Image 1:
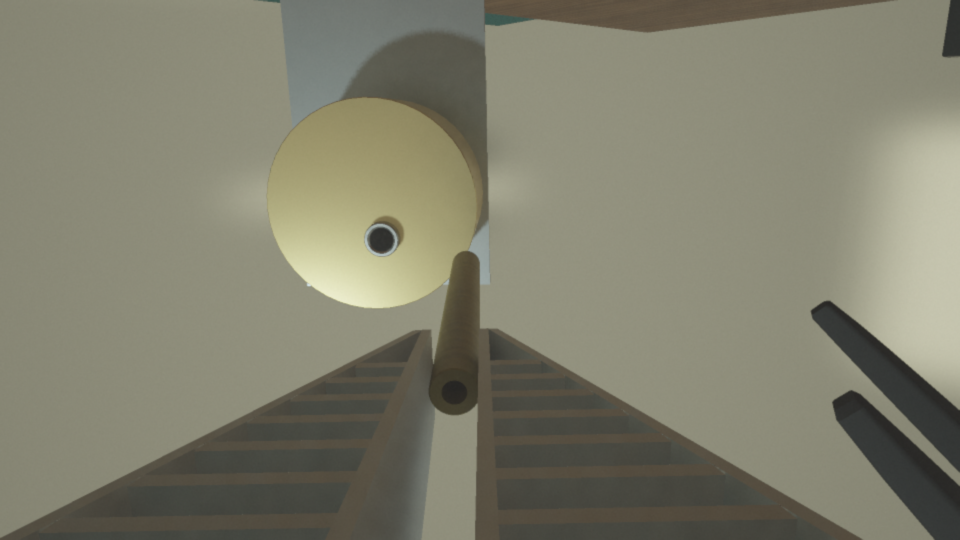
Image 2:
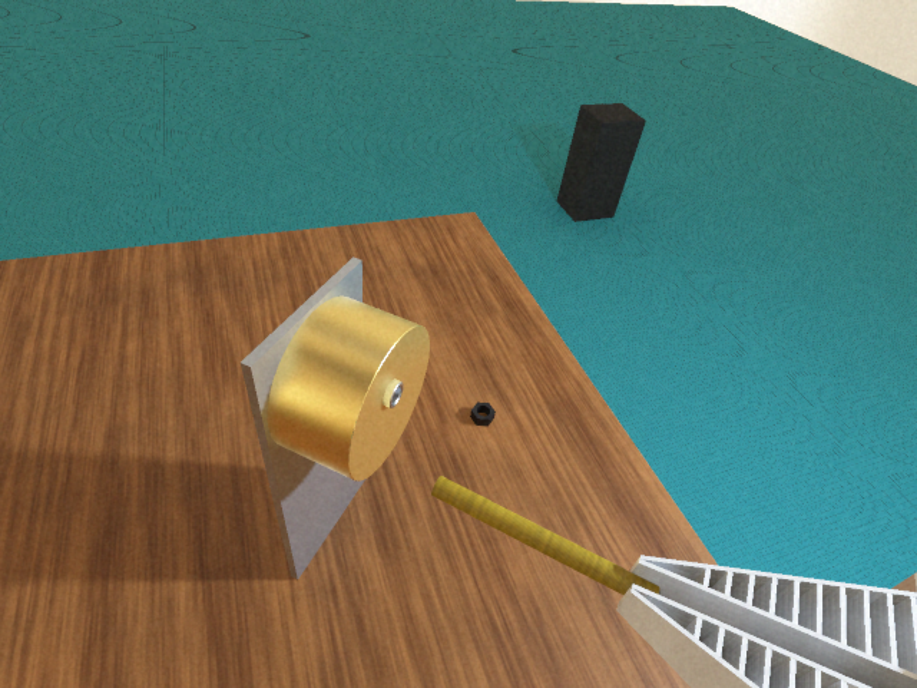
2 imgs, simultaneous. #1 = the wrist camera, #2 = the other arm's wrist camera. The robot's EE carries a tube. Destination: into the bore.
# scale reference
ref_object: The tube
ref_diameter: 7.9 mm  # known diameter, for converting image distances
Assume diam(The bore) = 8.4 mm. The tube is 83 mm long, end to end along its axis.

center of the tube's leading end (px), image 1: (466,264)
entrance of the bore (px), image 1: (380,240)
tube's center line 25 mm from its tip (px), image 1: (463,288)
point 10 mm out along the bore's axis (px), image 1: (374,246)
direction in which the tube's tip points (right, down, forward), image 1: [0.00, -0.24, 0.97]
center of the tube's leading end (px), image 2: (436,485)
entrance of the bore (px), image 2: (397,395)
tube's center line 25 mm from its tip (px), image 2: (497,516)
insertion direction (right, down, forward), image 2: [-0.91, -0.35, 0.23]
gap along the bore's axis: 33.6 mm
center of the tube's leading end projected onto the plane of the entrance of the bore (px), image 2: (357,449)
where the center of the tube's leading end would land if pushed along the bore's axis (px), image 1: (473,240)

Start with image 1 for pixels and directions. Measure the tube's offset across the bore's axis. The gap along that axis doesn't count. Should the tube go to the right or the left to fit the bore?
It should go to the left.

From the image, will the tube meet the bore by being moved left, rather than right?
Yes

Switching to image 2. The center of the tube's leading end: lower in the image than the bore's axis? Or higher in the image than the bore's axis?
lower

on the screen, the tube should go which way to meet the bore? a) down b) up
b
